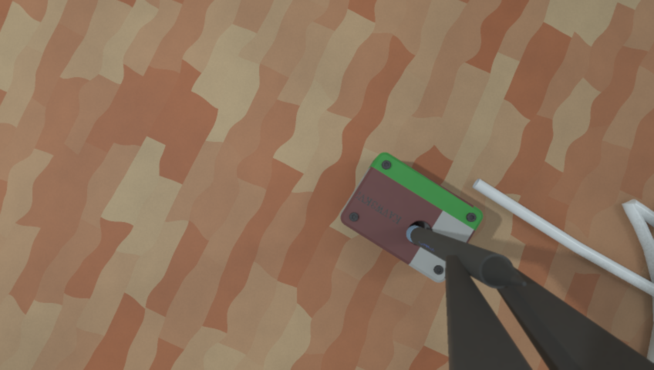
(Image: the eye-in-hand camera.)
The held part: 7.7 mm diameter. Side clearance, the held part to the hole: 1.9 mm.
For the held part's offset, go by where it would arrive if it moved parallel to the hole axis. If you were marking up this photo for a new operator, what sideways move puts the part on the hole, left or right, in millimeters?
Right, 3.1 mm
